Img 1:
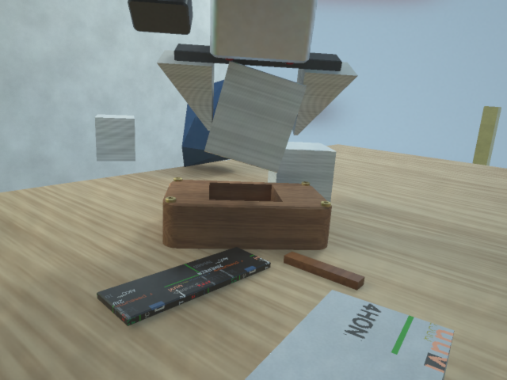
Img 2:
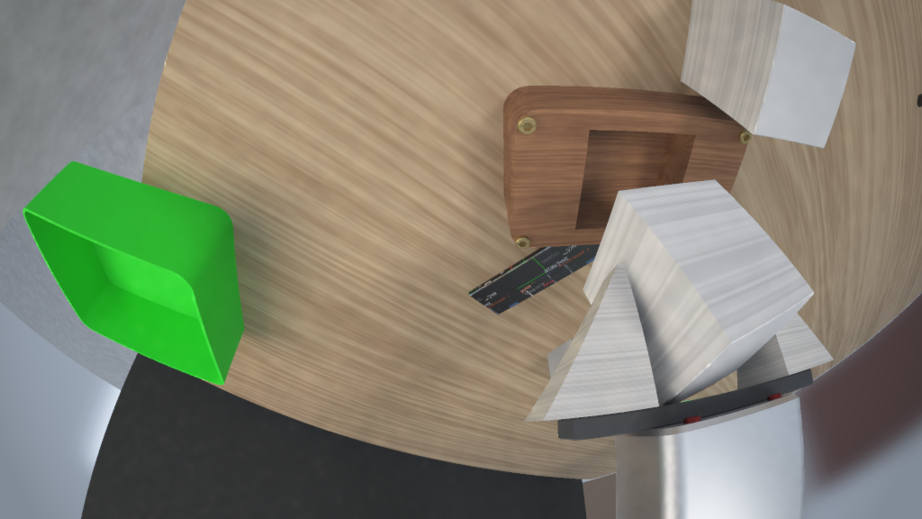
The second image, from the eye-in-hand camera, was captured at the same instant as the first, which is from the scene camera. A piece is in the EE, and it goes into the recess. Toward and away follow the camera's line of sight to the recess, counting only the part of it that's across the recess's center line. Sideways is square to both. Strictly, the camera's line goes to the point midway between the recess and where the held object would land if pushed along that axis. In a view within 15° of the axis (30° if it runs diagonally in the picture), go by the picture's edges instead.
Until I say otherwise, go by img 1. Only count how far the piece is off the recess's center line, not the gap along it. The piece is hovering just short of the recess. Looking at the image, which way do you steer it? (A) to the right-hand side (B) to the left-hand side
A
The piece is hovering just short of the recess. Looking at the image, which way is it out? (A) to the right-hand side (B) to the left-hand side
B
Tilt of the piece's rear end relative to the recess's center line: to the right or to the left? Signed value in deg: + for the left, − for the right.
-14
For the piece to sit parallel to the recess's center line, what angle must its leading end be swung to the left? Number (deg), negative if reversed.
-14
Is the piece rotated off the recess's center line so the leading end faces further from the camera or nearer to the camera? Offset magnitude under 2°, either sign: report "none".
Further
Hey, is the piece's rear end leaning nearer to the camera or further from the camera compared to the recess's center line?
Nearer
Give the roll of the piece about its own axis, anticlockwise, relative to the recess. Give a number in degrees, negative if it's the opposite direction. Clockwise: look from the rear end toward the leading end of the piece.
-4
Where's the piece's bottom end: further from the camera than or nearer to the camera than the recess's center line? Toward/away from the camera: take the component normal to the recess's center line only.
Nearer
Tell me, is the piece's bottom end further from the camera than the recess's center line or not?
No
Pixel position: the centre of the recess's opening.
(243, 191)
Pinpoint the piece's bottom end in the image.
(240, 154)
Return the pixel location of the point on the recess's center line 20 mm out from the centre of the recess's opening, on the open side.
(245, 163)
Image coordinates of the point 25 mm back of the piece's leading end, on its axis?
(251, 118)
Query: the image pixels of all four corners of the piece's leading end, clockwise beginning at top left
(209, 138), (271, 156), (277, 173), (204, 151)
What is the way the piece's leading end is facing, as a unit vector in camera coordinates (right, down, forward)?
[-0.30, 0.91, 0.27]
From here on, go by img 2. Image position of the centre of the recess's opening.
(635, 183)
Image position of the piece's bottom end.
(649, 235)
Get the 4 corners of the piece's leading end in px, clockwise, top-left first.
(617, 190), (714, 178), (669, 265), (582, 288)
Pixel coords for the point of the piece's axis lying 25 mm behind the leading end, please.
(687, 286)
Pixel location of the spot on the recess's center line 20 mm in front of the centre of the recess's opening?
(654, 212)
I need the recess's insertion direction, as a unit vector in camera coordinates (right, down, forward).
[0.01, -0.70, 0.72]
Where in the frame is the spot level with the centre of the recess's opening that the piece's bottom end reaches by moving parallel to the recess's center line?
(625, 193)
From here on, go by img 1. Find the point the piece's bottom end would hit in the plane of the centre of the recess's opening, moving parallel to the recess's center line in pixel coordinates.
(238, 193)
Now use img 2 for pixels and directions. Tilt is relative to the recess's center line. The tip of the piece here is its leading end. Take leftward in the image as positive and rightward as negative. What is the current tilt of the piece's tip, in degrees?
8°
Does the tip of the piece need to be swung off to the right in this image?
Yes.
